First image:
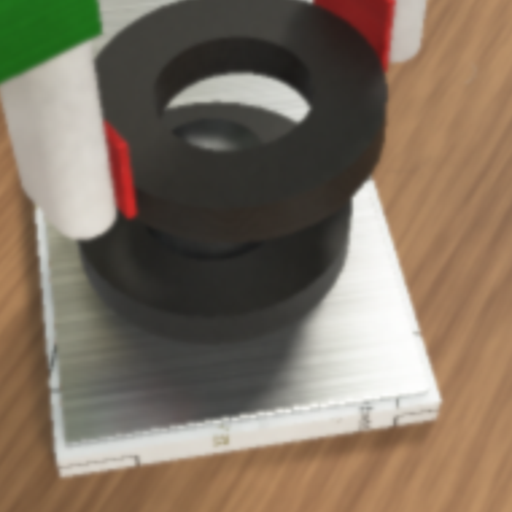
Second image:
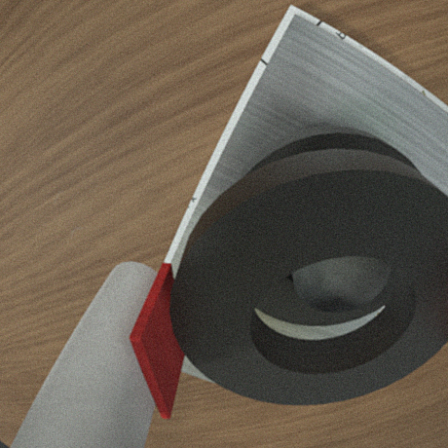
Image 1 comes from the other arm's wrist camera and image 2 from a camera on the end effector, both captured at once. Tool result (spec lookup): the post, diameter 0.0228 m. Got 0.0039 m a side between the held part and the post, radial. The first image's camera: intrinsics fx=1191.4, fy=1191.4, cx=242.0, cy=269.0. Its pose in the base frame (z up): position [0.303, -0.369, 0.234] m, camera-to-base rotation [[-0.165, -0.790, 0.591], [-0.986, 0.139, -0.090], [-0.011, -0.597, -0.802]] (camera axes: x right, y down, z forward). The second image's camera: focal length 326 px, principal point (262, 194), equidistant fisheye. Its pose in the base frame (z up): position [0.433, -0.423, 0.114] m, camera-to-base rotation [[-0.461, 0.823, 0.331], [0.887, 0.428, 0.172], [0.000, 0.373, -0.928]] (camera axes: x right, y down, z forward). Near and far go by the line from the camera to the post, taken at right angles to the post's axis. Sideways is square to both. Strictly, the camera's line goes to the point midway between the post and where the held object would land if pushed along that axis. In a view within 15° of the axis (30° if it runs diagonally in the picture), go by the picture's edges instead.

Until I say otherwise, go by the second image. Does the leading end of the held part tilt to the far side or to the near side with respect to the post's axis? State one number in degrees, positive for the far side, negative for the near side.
-2.6
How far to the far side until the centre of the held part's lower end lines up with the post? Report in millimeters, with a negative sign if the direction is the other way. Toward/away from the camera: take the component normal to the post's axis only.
3
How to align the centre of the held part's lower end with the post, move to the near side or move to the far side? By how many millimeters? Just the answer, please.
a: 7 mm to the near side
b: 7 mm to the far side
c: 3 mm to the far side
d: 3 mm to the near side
c
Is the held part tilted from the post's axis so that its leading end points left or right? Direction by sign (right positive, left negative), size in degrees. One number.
-0.5
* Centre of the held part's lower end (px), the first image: (235, 127)
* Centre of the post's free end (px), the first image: (210, 159)
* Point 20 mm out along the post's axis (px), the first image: (207, 87)
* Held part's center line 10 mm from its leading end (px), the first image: (232, 90)
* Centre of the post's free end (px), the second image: (343, 275)
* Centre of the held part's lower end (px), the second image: (326, 290)
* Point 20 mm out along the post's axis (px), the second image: (365, 339)
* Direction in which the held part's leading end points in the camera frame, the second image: [-0.02, -0.41, 0.91]
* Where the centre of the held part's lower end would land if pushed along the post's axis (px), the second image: (321, 270)
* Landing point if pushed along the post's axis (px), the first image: (236, 152)
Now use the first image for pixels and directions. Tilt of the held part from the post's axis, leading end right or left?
Right
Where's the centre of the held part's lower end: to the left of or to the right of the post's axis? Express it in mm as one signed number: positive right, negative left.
5
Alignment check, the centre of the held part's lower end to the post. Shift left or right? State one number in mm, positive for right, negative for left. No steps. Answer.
-5
